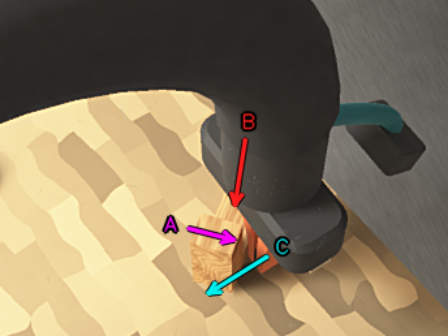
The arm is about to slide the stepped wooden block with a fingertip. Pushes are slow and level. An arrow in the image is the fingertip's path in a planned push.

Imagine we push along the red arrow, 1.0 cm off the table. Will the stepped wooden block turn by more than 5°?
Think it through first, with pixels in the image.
The push goes from [245, 139] to [235, 204].
In the image, it goes mostly down.
The center of mass is at [224, 242]. Projected to the push's height, it's at [224, 250].
The push's line passes through the center of mass.
Pushing down, through the center of mass, slides it with almost no turn.
Answer: No.
